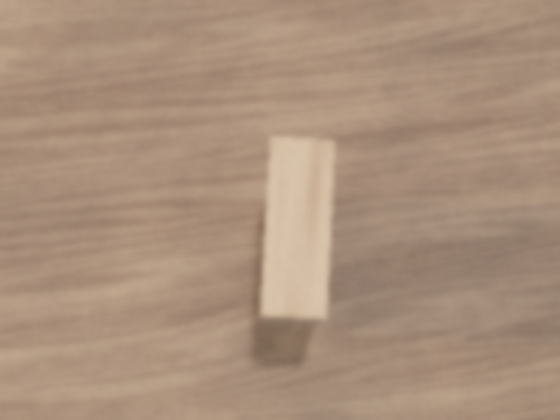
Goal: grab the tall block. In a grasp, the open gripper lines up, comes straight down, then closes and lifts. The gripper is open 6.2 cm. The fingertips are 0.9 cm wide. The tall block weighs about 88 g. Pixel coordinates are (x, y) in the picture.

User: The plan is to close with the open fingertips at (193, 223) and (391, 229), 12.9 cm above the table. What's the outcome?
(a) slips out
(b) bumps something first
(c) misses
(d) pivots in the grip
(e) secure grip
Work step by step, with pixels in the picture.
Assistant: Way in: clear.
Between the pads: nothing. They close 0.5 cm short of it.
Answer: c
